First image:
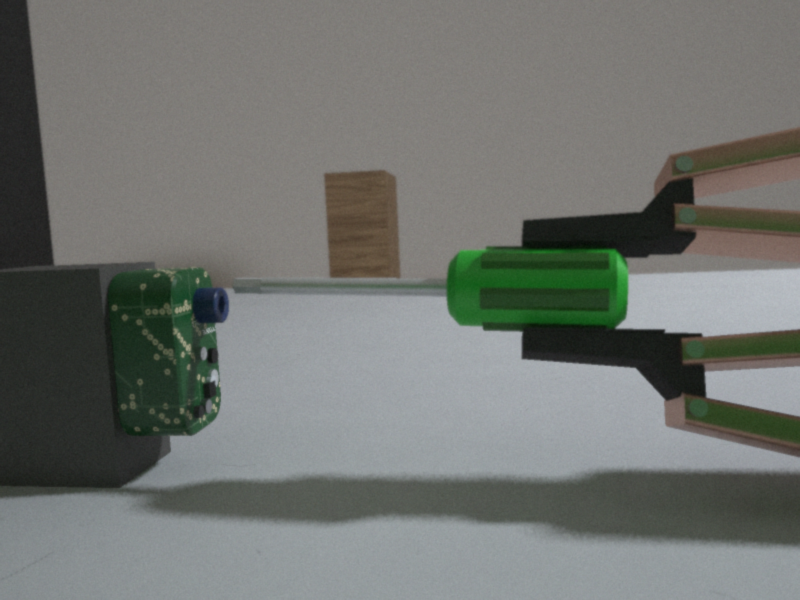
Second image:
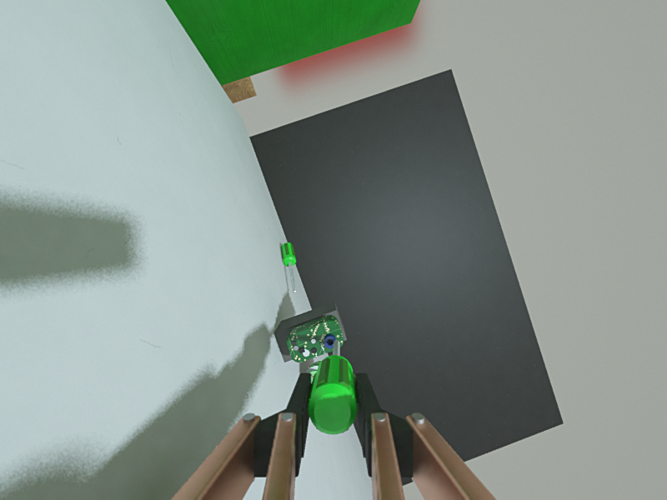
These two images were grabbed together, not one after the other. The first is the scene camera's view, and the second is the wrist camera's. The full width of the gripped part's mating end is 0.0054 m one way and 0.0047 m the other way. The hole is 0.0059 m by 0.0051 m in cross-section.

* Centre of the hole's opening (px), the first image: (222, 305)
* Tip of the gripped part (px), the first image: (235, 285)
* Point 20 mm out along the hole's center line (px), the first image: (281, 303)
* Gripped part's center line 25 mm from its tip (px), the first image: (308, 286)
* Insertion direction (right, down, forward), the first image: [-0.99, 0.03, 0.15]
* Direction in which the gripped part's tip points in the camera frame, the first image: [-0.97, -0.01, 0.25]
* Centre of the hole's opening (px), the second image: (330, 342)
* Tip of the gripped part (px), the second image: (336, 342)
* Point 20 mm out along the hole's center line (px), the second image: (330, 350)
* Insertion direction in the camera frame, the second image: [-0.03, 0.00, 1.00]
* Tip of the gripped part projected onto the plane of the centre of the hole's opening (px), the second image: (336, 340)
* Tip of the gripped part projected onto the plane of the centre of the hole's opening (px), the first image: (221, 286)
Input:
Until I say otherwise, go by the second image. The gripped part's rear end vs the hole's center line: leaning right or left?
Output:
Left
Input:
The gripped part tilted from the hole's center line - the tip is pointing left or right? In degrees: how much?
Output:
3° right
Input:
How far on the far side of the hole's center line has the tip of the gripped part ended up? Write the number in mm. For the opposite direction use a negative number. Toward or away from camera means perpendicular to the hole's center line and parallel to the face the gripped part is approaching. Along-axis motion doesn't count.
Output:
-1.0
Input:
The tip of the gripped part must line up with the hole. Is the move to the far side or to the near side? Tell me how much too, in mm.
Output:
1.0 mm to the far side
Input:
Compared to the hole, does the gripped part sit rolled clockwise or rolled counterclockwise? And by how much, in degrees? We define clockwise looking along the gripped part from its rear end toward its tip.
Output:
Unclear from this view: somewhere between 14° clockwise and 19° counterclockwise. I'd look again from closer, or from another side.
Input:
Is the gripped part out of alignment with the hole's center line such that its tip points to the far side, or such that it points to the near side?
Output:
Far side
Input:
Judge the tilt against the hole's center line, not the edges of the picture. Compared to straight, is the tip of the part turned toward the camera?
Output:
No
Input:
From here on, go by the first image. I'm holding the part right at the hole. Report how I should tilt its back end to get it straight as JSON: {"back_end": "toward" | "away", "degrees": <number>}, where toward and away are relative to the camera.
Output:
{"back_end": "away", "degrees": 6}
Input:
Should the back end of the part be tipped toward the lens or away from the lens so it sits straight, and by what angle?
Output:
Away from the lens, 6°
